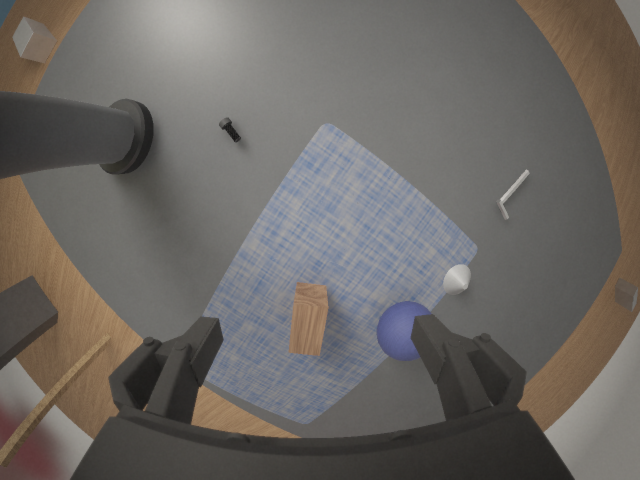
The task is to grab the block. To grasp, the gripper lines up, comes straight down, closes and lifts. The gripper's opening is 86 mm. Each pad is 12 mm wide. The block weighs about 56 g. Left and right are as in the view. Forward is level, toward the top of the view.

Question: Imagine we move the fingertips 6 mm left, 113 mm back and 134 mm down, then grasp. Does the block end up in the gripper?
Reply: Yes.

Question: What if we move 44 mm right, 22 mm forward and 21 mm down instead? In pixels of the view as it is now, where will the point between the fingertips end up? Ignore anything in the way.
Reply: [406, 266]

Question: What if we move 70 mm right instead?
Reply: [461, 321]

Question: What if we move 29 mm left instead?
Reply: [249, 331]

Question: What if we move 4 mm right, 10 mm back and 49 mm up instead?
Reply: [330, 445]
